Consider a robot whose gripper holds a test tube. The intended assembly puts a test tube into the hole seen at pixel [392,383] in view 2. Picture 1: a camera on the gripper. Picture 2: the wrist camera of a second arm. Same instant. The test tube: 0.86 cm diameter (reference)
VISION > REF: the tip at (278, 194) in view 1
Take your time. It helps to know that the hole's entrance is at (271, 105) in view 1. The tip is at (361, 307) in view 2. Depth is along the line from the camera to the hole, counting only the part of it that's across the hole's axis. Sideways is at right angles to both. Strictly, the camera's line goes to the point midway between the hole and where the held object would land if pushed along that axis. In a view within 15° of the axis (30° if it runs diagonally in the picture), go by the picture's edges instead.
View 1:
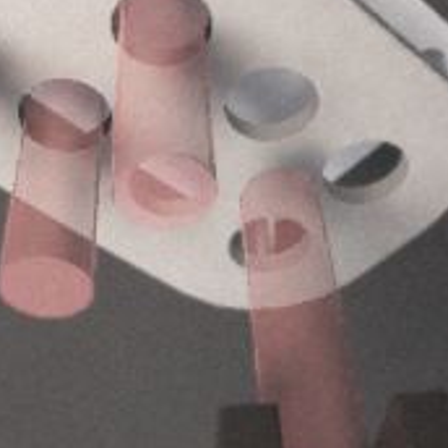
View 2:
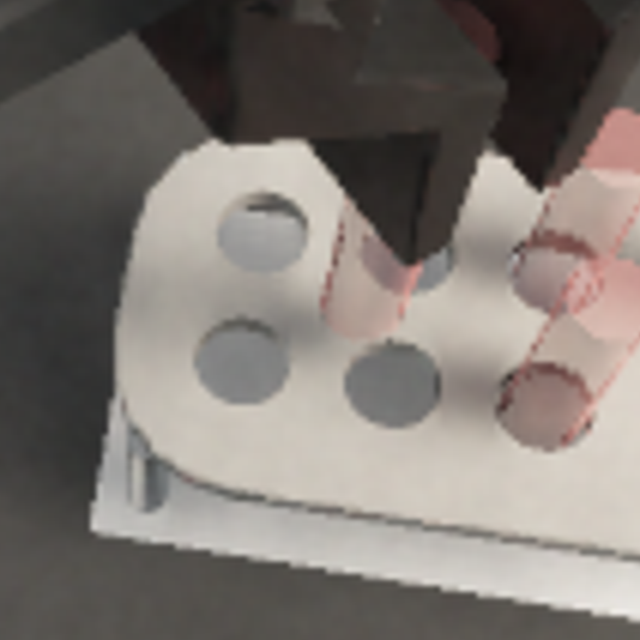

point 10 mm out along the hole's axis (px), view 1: (282, 167)
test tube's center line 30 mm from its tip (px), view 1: (314, 436)
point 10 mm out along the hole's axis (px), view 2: (408, 342)
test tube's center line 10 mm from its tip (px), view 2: (375, 260)
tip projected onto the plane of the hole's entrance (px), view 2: (352, 337)
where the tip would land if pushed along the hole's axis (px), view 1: (271, 151)
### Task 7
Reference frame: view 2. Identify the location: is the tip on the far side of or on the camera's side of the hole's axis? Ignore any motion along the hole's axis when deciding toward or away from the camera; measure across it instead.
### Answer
far side
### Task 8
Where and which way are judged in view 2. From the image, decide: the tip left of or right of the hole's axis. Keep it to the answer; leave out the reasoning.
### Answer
left
